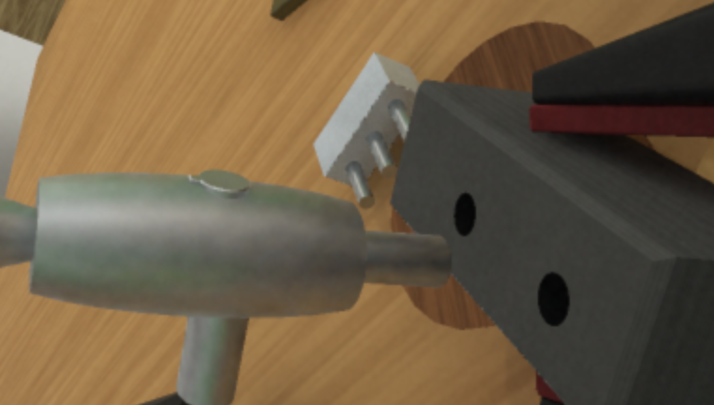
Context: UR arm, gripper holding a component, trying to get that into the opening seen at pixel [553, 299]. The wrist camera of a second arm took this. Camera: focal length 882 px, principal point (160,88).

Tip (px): (439,261)
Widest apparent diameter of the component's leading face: 52 px
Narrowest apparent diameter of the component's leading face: 25 px
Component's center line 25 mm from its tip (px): (72,237)
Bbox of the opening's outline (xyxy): [537, 272, 569, 326]
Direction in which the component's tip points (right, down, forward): [0.98, 0.09, 0.17]
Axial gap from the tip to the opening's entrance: 12 mm
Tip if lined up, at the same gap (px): (405,287)
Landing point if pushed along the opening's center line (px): (597,275)

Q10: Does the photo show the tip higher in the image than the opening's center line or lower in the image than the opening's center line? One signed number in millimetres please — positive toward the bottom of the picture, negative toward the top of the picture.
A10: -2

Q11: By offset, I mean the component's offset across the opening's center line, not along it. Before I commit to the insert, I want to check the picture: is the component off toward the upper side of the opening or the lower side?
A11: It's off toward the upper side in the picture.

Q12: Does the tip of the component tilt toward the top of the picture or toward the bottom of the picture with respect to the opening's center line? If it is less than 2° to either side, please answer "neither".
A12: neither

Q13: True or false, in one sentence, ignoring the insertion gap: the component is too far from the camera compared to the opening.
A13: False, it is not too far from the camera.

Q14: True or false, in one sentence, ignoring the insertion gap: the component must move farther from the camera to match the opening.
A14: True, it must move farther from the camera.
